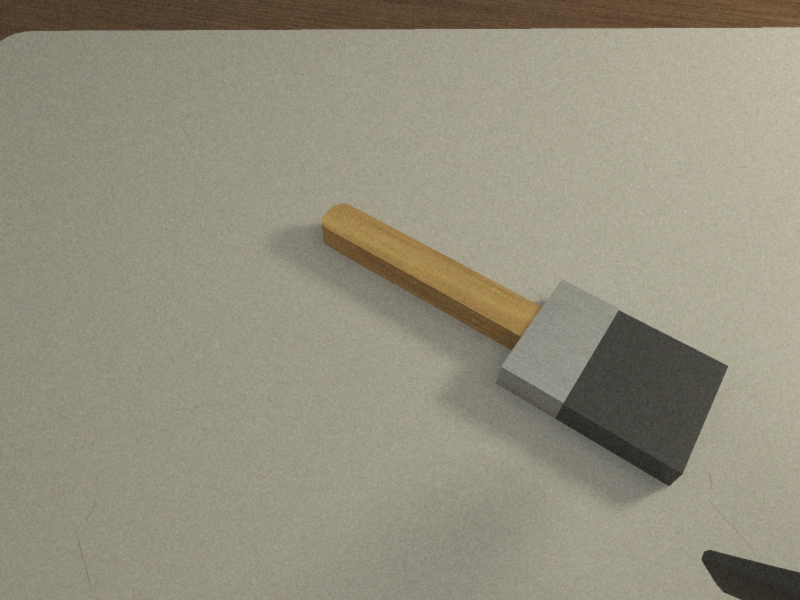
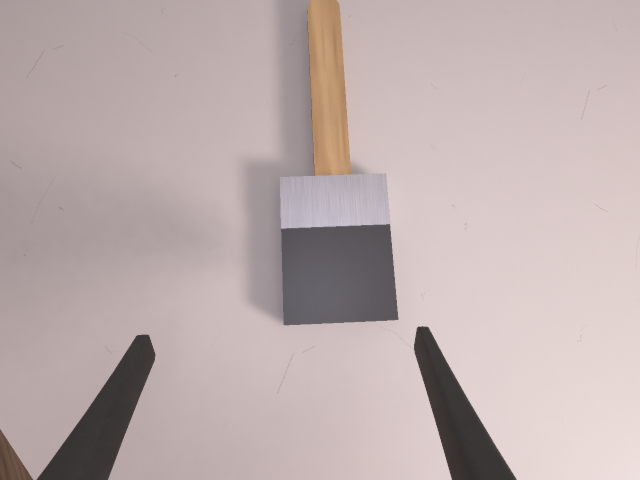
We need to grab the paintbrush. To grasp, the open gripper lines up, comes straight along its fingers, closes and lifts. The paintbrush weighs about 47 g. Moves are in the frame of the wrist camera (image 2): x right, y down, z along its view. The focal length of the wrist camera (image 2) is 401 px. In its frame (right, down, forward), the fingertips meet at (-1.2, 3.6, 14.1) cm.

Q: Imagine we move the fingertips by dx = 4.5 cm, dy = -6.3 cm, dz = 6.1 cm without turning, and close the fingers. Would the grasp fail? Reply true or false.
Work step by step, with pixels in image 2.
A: Open fingertips: (293, 188) and (475, 184)
Their height above the table: 0.8 cm
Way in: a finger hits the paintbrush at (288, 208).
Answer: true
